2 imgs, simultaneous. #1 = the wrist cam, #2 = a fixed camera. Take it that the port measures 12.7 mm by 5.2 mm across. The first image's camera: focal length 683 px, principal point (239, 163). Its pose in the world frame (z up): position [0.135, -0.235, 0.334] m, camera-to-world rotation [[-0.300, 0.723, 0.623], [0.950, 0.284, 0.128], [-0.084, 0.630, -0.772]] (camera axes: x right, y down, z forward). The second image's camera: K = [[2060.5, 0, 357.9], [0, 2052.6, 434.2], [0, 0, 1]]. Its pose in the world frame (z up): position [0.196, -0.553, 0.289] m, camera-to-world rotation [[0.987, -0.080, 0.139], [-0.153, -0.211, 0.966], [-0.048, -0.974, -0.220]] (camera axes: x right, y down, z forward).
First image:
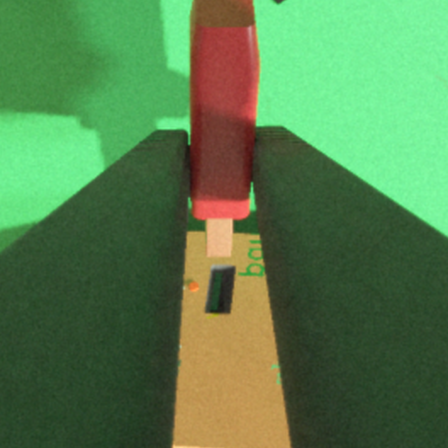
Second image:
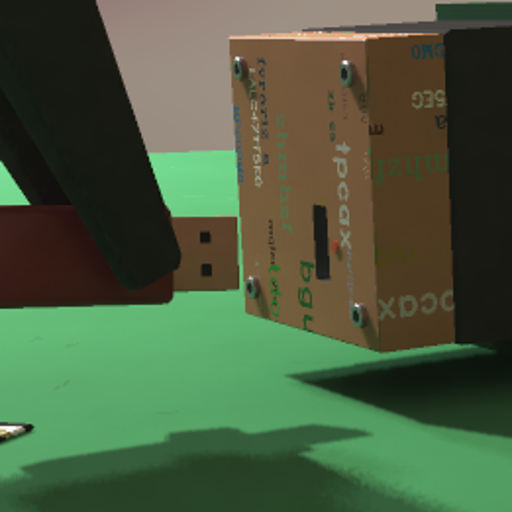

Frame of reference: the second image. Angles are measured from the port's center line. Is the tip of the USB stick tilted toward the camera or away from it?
toward
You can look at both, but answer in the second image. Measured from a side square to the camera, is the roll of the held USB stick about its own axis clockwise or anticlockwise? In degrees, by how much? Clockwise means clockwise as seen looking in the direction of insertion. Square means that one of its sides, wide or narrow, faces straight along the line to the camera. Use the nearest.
1 degree anticlockwise
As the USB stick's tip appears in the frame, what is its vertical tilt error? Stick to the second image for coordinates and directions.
Tip tilted down
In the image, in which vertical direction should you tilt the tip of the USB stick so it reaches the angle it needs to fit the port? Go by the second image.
Up
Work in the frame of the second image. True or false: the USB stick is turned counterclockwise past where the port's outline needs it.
True
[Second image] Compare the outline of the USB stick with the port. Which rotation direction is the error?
Counterclockwise
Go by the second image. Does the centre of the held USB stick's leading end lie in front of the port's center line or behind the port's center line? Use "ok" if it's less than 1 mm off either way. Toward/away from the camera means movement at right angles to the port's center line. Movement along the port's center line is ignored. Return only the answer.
ok
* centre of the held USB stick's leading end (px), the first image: (217, 231)
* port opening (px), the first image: (220, 288)
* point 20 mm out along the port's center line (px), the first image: (216, 215)
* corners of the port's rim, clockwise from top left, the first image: (211, 264), (236, 265), (230, 314), (203, 313)
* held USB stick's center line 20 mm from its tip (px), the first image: (220, 153)
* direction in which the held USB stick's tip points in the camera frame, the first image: [-0.04, 0.72, 0.69]
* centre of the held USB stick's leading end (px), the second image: (234, 253)
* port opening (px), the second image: (321, 243)
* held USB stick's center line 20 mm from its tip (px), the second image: (115, 255)
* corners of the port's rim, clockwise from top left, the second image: (312, 204), (326, 206), (330, 282), (316, 279)
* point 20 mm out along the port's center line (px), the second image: (211, 256)
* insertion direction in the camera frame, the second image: [0.89, -0.14, 0.44]
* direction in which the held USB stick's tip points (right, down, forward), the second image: [0.92, -0.05, 0.40]
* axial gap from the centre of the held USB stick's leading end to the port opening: 15.9 mm
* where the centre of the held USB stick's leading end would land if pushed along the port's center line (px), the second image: (321, 243)
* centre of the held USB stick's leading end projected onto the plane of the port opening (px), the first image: (221, 288)
